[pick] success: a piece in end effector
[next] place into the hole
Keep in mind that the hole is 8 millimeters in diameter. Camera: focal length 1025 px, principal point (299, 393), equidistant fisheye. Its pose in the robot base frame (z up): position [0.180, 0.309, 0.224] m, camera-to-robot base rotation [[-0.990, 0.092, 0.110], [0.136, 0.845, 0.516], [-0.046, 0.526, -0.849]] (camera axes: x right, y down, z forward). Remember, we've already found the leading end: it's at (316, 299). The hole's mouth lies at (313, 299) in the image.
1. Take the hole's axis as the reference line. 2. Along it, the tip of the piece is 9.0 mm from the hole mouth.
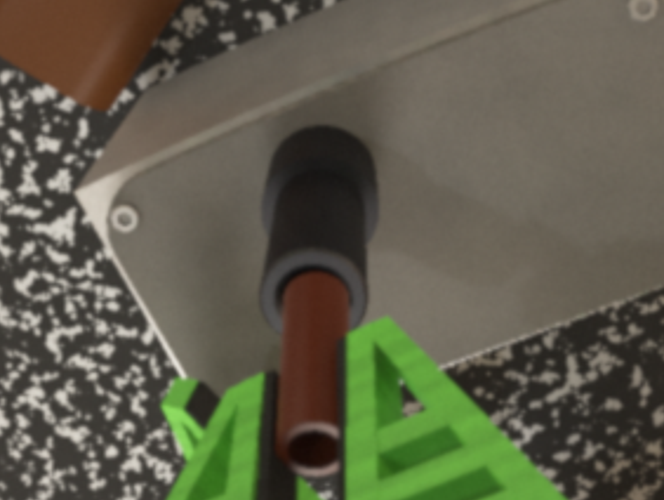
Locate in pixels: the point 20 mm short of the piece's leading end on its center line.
(314, 420)

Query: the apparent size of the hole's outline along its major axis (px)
66 px

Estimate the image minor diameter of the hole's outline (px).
59 px

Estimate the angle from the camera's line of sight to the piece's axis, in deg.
35°

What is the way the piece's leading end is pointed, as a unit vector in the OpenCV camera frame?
[0.02, -0.65, 0.76]

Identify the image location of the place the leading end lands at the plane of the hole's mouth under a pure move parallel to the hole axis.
(318, 265)

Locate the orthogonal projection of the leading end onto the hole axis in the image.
(310, 335)

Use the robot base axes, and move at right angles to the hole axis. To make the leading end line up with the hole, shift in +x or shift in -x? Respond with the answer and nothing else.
+x

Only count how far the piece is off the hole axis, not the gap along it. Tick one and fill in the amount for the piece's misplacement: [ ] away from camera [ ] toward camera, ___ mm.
Toward camera, 4.6 mm

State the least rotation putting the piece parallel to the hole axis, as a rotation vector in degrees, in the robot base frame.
[9, 0, 0]

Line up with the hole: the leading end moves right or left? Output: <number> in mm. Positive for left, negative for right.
+0.3

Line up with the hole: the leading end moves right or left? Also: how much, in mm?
left, 0.3 mm

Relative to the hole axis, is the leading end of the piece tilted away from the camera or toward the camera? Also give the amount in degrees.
toward, 9°

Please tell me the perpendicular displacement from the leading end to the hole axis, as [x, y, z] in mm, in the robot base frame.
[1.2, 4.4, 0.0]

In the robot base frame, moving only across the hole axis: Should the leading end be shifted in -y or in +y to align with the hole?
+y

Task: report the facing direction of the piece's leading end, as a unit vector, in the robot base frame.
[0.00, -0.15, -0.99]
